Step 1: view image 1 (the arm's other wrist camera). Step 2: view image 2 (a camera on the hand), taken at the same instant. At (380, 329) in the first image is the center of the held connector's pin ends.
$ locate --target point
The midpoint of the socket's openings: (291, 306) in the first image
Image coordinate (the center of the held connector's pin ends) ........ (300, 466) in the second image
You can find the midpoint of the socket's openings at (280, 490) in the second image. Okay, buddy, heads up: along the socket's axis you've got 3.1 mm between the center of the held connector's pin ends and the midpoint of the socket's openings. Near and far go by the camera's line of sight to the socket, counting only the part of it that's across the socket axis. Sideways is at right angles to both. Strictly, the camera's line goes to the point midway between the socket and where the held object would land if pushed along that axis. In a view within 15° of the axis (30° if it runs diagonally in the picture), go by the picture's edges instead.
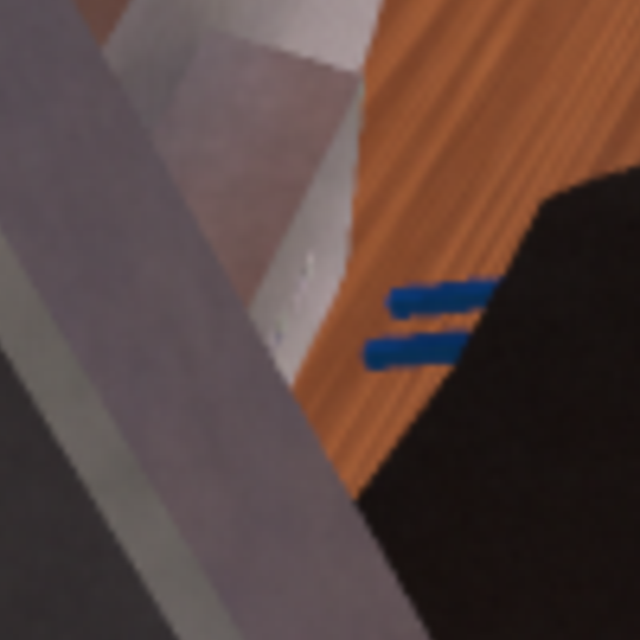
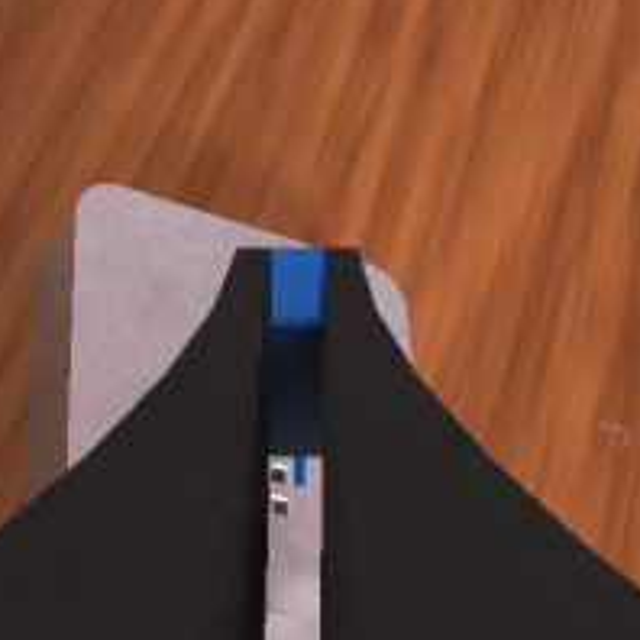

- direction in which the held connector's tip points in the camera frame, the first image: [-0.91, 0.11, 0.40]
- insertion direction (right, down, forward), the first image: [-0.96, -0.29, 0.08]
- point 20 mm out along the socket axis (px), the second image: (433, 340)
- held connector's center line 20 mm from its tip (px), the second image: (296, 286)
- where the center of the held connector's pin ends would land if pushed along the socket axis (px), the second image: (278, 488)
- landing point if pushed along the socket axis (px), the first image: (292, 302)
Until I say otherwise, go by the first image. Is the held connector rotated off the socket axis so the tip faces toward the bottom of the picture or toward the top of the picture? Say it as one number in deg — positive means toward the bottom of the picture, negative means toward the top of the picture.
+20
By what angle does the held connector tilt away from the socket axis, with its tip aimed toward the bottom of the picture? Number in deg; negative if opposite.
+20
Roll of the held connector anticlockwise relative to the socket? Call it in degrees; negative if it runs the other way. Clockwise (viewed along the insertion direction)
-3
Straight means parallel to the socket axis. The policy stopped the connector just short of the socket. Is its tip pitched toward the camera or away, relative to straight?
Its tip is pitched away from the camera.
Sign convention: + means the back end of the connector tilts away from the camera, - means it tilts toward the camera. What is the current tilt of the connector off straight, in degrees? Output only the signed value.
-23
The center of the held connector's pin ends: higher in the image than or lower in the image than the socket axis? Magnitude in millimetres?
higher, 0.2 mm
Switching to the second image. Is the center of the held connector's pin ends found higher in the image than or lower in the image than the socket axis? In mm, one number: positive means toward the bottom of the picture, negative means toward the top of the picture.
-0.2
